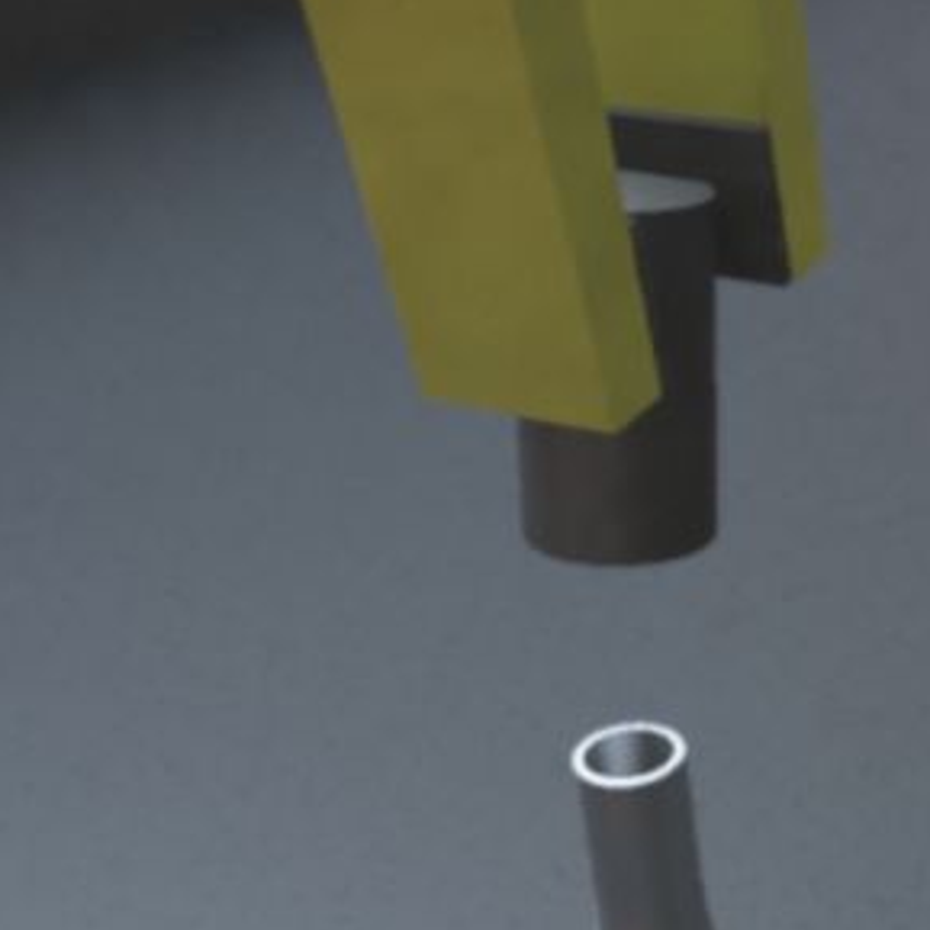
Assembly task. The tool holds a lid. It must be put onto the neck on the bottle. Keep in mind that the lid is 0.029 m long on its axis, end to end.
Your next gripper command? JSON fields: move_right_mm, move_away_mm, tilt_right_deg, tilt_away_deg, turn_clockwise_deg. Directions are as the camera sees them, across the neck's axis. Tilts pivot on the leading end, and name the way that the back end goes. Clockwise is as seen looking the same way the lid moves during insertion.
{"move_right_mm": -2.0, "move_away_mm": 1.3, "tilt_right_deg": -6, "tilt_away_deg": -6, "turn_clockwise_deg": 0}
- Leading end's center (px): (621, 533)
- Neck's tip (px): (628, 753)
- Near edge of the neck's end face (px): (632, 783)
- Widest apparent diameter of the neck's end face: 115 px
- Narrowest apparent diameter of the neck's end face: 60 px
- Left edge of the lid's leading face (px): (522, 536)
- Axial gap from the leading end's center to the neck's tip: 23.0 mm
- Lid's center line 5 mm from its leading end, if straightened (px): (613, 480)
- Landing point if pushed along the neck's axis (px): (652, 758)
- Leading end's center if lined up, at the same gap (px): (596, 529)
